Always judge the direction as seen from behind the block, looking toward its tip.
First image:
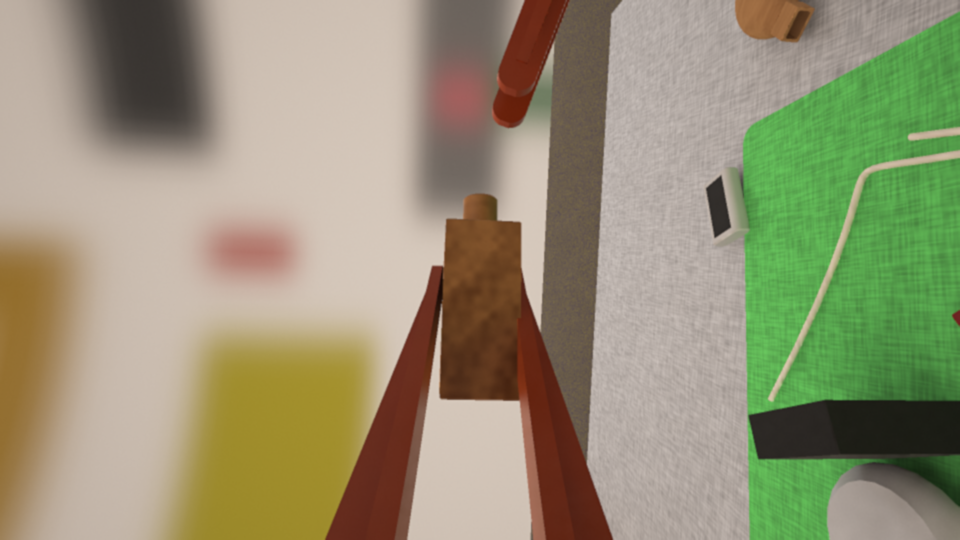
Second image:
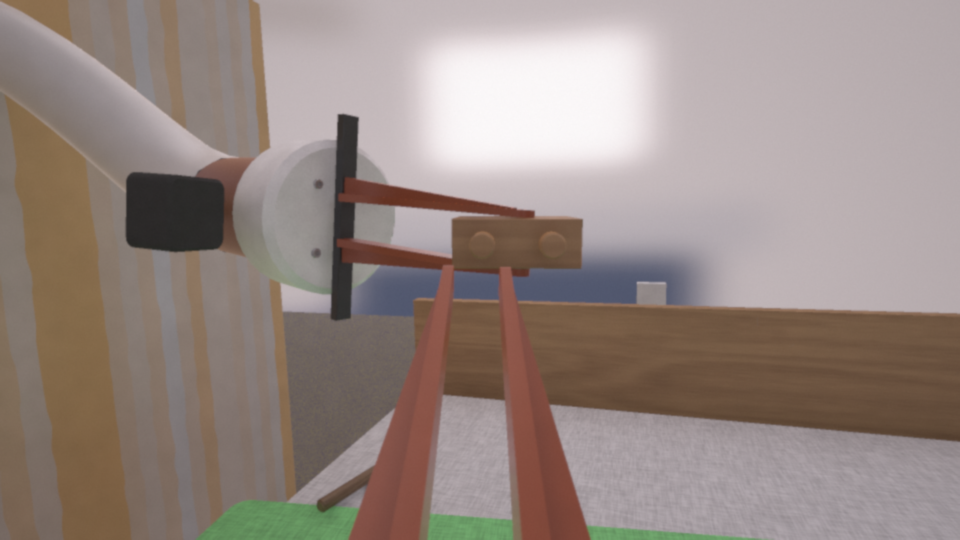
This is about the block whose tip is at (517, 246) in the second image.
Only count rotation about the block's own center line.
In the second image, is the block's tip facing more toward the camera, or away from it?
Toward
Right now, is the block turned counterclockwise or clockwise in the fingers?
Clockwise
